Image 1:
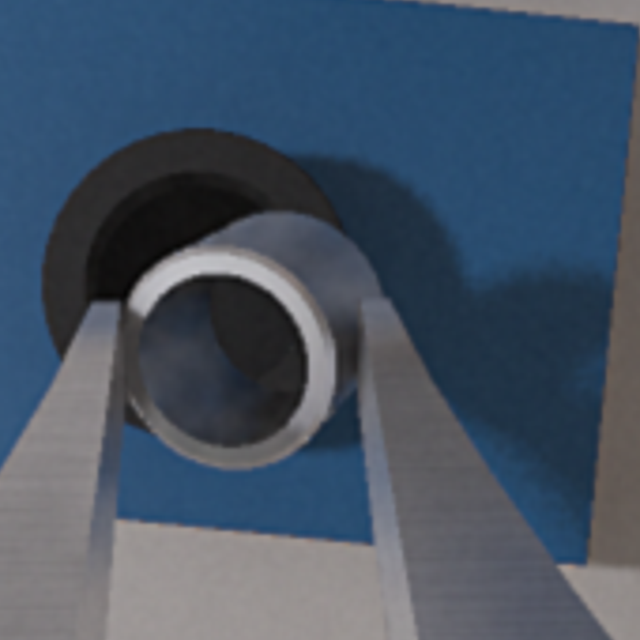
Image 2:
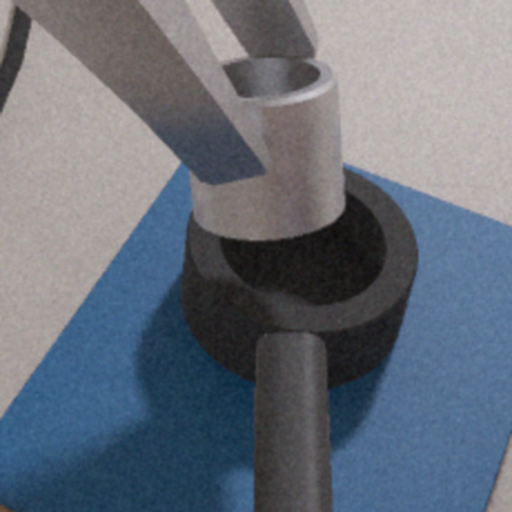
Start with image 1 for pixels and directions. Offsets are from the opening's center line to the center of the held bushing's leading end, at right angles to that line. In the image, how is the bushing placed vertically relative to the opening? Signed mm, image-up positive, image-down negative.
-4.4 mm
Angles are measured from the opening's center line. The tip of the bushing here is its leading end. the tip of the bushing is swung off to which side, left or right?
right
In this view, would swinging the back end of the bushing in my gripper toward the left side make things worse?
Yes
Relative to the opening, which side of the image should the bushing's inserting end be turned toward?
Left
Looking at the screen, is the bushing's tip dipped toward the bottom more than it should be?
No
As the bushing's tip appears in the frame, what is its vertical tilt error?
Tip tilted up
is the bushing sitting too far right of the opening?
yes
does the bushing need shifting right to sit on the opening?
no
